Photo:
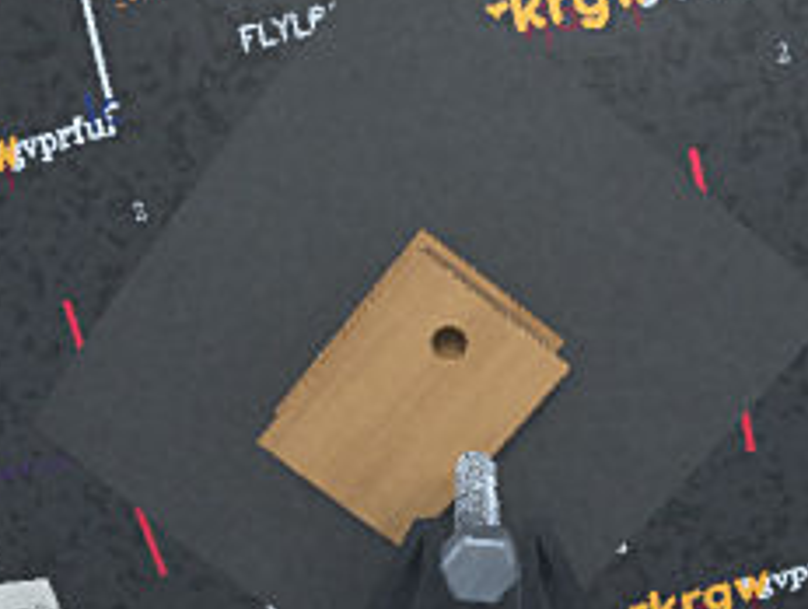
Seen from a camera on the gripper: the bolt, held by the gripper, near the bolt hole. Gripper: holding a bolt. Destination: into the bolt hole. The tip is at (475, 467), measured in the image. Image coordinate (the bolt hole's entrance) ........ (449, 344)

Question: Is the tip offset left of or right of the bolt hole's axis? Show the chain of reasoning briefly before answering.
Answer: Tip at (475, 467), bolt hole at (449, 344)
Gap along the axis ≈ 62.1 mm
Pushed straight in, it lands at (478, 349)
Its miss has a component of 29.6 px right
Scale that way ≈ 4.65 px/mm
Offset = 29.6 / 4.65 = 6.4 mm
Final answer: Right
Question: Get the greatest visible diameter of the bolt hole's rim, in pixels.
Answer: 35 px
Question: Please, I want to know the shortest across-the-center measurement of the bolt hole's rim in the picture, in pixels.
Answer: 33 px
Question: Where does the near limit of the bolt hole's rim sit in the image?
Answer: (450, 327)
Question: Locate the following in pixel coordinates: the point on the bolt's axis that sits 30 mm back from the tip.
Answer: (479, 560)
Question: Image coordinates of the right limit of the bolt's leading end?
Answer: (494, 468)
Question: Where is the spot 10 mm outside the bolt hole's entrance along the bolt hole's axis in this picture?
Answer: (447, 358)
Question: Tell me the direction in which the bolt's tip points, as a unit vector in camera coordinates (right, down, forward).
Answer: [-0.04, -0.14, 0.99]
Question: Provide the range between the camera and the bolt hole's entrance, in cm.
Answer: 21.6 cm
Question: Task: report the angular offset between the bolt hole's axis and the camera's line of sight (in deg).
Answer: 17°
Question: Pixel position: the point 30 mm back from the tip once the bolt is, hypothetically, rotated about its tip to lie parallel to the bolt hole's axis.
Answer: (473, 560)
